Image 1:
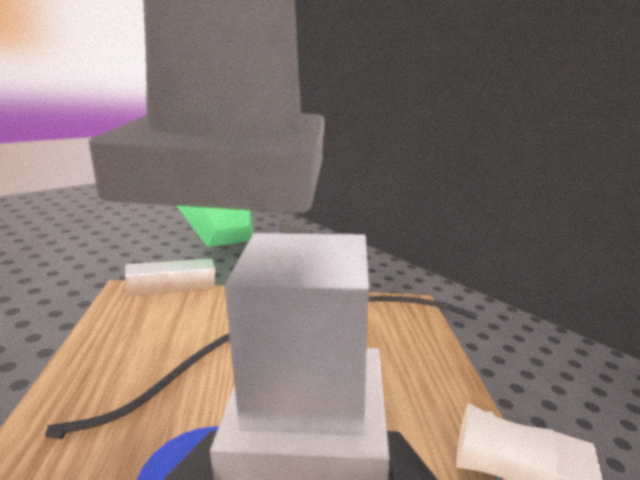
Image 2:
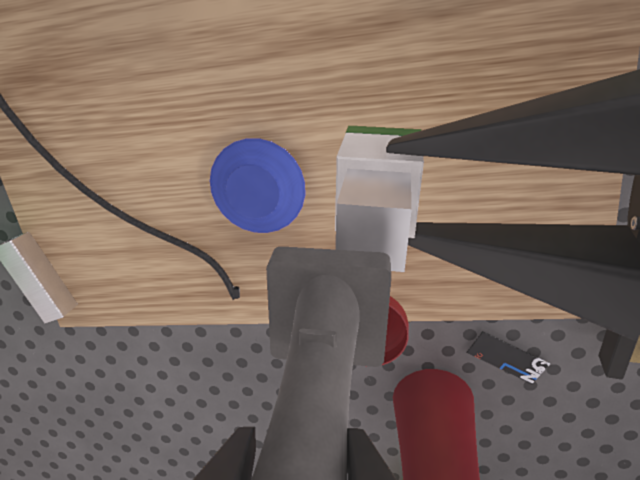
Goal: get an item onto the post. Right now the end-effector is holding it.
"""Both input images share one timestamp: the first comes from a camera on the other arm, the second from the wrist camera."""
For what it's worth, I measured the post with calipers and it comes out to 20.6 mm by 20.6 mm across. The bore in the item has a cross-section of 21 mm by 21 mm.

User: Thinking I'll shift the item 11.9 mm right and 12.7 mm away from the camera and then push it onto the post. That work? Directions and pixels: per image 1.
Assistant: Not yet. That move goes the wrong way. Tilt the item's tail end 3° left and 4° away from the camera, pivoting on its leading end. Shift the item 11.9 mm right and 12.7 mm towards the camera. Then push it straight on.
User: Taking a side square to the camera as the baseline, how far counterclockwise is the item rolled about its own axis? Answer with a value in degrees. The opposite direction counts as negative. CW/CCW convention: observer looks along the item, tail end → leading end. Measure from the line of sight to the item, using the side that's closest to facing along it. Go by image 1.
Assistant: -15
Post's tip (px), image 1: [303, 257]
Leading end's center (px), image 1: [227, 175]
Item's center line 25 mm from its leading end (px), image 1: [220, 19]
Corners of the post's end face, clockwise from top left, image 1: [253, 233], [365, 234], [368, 288], [224, 285]
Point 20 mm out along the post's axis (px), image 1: [299, 133]
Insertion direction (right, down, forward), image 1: [0.01, 0.93, 0.36]
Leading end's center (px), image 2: [330, 298]
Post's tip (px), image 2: [371, 238]
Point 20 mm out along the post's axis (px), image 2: [365, 278]
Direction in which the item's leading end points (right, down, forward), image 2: [0.11, -0.44, 0.89]
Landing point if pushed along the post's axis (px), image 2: [335, 276]
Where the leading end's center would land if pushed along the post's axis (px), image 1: [232, 233]
